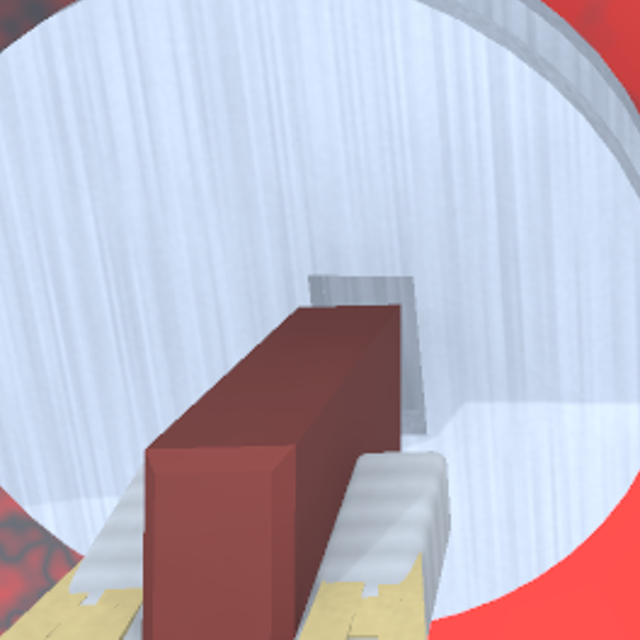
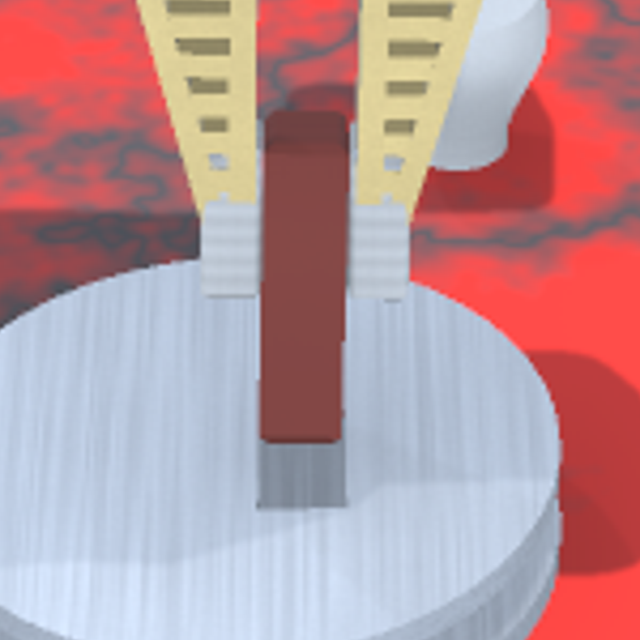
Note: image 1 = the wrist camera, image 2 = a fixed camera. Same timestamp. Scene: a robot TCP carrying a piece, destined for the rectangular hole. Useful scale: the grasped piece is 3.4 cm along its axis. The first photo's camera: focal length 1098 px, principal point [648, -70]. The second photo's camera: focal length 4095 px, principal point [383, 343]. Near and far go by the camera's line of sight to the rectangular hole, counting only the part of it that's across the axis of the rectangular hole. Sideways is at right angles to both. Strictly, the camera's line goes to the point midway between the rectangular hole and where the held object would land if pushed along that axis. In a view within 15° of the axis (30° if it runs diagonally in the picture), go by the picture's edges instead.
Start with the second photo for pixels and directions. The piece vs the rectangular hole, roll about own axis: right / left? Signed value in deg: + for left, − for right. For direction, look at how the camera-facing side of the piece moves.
-0.1
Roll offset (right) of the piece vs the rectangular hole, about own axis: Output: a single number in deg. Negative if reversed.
0.1
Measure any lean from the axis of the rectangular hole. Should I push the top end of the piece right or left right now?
Left
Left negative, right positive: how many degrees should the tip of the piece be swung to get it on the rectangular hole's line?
4.1°
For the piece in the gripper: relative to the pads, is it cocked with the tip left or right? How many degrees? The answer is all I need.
0.7 deg left
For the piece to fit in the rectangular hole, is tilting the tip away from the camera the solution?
Yes
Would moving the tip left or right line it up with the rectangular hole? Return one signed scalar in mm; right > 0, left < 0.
0.0
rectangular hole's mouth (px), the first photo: [368, 357]
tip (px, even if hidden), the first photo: [352, 398]
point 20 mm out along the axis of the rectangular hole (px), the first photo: [298, 522]
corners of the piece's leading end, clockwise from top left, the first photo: [313, 315], [391, 313], [391, 481], [313, 483]
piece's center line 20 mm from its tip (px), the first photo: [285, 494]
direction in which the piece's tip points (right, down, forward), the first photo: [-0.02, 0.07, 1.00]
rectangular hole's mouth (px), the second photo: [301, 458]
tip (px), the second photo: [299, 423]
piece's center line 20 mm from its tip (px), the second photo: [304, 252]
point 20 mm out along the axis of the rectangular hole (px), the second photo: [294, 317]
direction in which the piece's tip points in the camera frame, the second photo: [-0.03, 0.96, 0.29]
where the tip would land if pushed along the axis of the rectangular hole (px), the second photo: [301, 460]
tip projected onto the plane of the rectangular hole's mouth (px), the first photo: [368, 359]
